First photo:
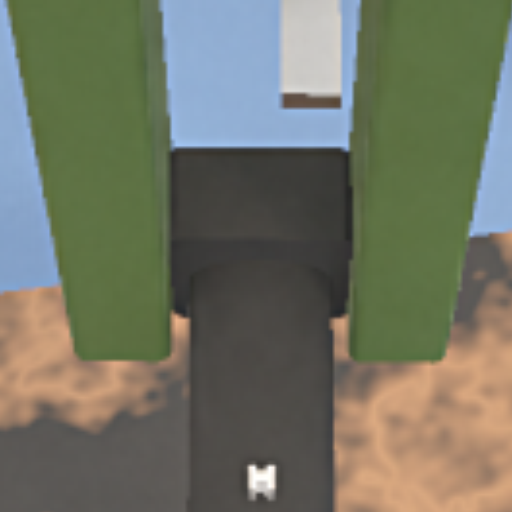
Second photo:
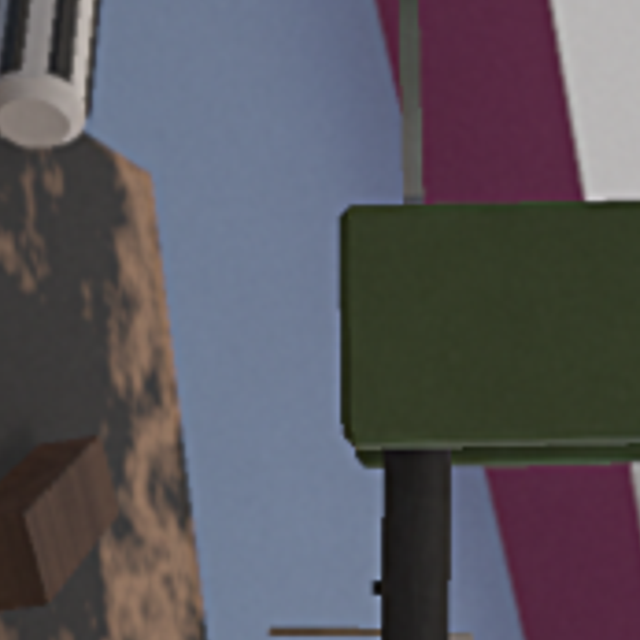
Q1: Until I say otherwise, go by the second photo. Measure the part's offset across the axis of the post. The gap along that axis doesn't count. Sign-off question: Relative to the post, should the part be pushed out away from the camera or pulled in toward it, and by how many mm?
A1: Out away from the camera, 4 mm
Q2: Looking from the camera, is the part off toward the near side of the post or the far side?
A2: Near side
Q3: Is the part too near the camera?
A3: Yes
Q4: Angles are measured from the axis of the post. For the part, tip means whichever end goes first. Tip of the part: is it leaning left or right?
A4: Right.
